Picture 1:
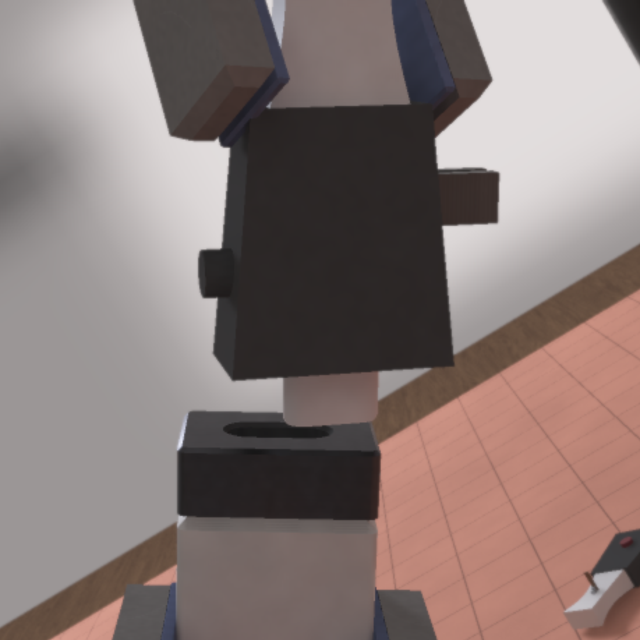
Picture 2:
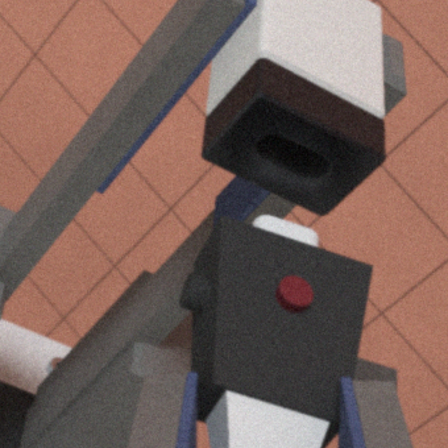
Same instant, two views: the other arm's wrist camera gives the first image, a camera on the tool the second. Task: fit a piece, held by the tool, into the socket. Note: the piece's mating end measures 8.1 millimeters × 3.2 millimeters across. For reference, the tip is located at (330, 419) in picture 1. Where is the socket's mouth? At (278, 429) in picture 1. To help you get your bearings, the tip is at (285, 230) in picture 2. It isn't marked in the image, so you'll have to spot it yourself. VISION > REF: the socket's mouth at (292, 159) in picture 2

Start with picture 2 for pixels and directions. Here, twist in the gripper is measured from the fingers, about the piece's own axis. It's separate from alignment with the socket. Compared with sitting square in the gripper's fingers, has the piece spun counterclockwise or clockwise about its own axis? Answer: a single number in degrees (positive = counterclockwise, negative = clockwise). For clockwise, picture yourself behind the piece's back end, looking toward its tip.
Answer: -20
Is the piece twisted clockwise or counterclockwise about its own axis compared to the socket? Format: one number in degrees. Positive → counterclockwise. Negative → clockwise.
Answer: 12
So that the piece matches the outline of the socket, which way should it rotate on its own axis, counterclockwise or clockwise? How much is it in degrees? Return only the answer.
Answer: clockwise, 12°
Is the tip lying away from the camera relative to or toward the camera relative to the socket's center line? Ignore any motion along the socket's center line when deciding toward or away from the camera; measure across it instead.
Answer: away
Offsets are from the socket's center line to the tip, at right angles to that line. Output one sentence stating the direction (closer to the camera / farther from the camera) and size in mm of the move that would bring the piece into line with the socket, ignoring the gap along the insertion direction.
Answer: Move it 8.5 mm closer to the camera.
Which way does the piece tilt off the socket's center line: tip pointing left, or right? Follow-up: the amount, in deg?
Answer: right, 2°
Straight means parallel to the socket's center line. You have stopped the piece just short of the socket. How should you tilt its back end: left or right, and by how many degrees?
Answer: Right, 2°
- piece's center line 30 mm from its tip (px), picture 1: (330, 51)
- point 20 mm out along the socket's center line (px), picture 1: (283, 207)
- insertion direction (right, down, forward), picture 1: [-0.02, 0.97, 0.24]
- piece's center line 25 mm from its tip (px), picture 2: (267, 413)
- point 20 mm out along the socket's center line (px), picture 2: (286, 299)
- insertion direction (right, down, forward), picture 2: [0.08, -0.71, 0.70]
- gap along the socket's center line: 3.1 mm
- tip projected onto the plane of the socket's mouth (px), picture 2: (286, 210)
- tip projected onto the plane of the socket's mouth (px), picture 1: (329, 455)
